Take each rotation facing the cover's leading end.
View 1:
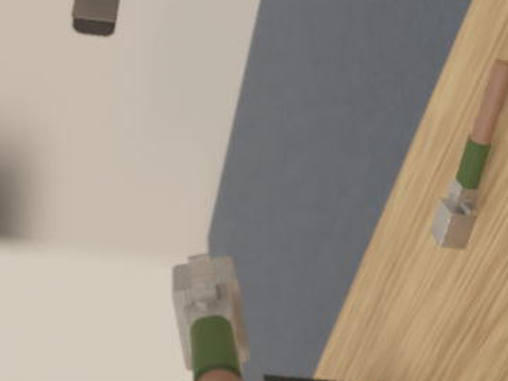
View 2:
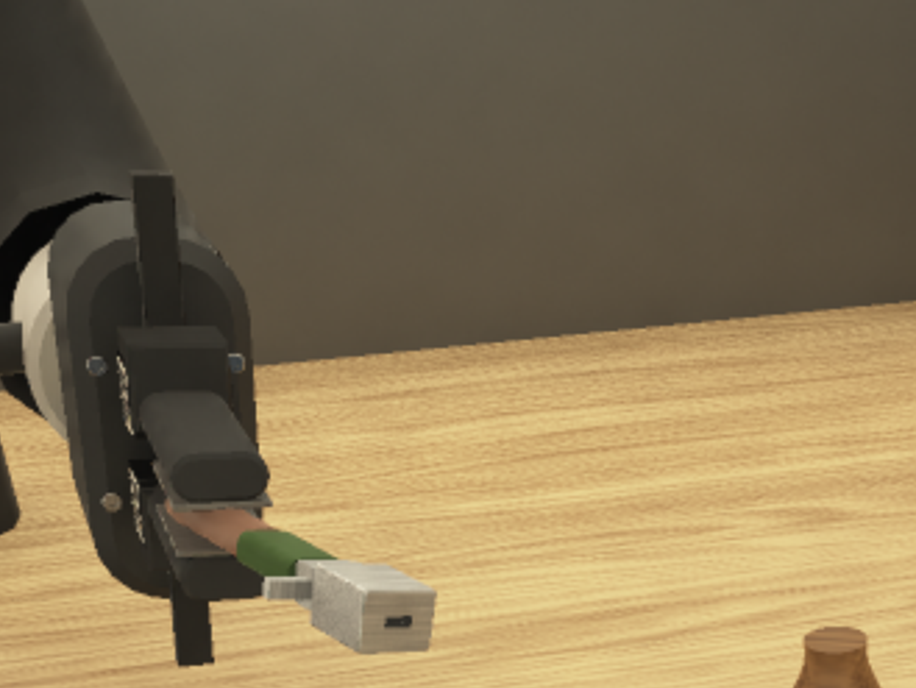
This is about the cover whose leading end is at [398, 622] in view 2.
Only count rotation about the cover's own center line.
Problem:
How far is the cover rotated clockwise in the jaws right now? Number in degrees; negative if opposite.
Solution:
10
